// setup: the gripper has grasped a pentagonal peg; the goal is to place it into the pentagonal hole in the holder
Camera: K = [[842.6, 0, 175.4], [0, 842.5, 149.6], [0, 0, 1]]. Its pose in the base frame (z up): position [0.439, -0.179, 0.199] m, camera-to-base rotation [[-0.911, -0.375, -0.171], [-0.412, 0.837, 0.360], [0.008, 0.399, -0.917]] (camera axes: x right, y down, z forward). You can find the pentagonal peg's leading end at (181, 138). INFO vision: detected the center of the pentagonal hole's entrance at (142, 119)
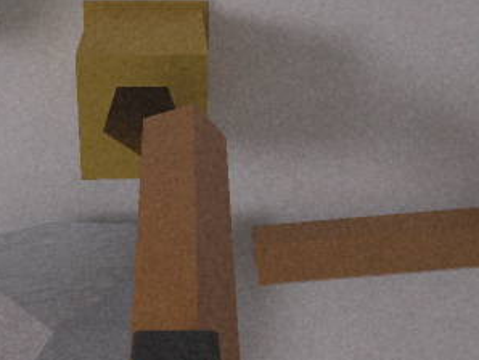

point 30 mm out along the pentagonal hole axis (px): (138, 174)

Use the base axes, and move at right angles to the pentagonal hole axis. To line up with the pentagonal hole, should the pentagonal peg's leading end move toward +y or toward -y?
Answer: +y

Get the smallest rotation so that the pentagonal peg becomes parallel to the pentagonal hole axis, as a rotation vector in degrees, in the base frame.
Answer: [15, 6, 0]

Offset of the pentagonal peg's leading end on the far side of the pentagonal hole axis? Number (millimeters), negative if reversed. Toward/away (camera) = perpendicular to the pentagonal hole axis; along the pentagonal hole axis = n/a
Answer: -0.9

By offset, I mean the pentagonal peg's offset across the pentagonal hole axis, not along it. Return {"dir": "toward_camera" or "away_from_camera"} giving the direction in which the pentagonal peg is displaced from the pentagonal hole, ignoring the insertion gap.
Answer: {"dir": "toward_camera"}
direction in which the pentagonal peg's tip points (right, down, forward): [0.01, -0.64, 0.77]

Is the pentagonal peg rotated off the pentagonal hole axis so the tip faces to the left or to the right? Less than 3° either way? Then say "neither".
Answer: neither

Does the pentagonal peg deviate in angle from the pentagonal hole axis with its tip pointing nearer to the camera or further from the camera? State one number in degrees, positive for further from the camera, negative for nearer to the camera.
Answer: -16

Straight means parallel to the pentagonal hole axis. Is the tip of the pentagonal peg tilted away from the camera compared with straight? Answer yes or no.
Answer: no

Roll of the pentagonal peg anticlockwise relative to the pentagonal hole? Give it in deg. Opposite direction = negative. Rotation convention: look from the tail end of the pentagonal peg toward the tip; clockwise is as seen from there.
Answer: 21
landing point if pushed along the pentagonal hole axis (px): (180, 116)

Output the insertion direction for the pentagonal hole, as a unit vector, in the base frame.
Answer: [0.00, 0.00, -1.00]
